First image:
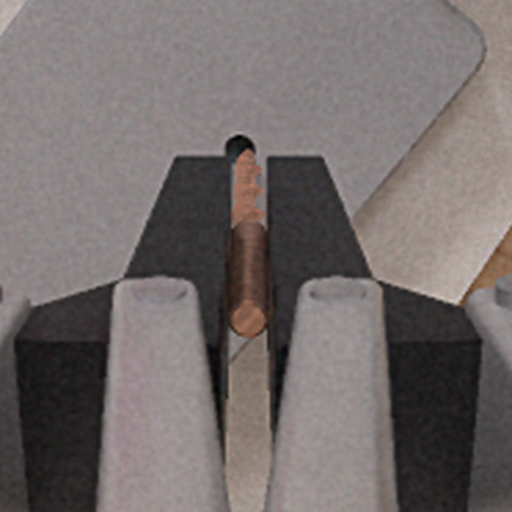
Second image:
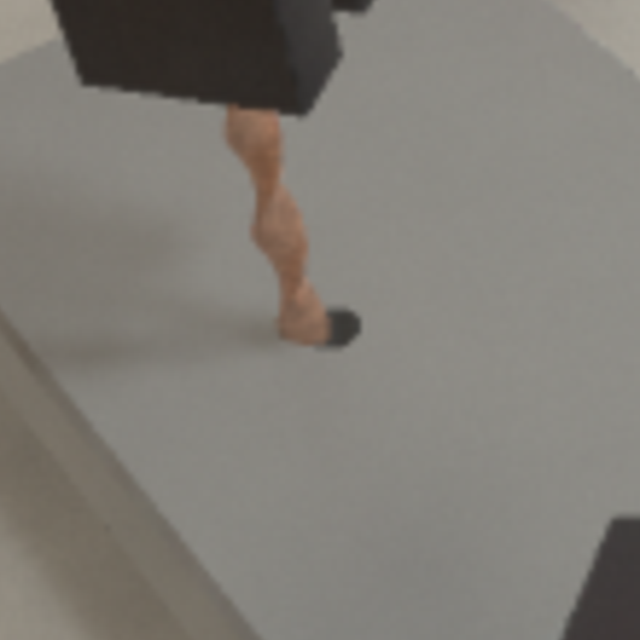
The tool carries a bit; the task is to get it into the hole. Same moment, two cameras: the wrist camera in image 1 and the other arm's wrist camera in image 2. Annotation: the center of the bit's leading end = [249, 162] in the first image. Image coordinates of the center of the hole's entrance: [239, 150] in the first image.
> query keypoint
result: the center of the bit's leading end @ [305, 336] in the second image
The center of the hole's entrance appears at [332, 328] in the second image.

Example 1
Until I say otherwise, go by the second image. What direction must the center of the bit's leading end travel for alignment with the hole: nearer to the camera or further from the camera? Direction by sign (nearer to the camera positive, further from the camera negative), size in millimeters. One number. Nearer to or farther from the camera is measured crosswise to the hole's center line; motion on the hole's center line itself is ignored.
-0.3
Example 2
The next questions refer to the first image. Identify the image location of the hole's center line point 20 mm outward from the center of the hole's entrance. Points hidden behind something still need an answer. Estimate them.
[238, 187]
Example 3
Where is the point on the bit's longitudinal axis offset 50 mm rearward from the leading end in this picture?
[248, 278]
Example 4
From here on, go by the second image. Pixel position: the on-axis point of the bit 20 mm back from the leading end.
[259, 161]
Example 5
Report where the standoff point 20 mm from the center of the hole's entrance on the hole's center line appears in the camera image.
[289, 154]
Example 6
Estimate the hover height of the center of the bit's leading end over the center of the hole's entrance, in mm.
0.1 mm
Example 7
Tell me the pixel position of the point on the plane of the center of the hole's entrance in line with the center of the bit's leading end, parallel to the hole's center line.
[305, 337]
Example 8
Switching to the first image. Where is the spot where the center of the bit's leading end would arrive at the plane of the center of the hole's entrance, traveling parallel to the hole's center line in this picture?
[249, 161]
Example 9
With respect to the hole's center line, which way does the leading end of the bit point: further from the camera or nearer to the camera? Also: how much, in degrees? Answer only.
0°
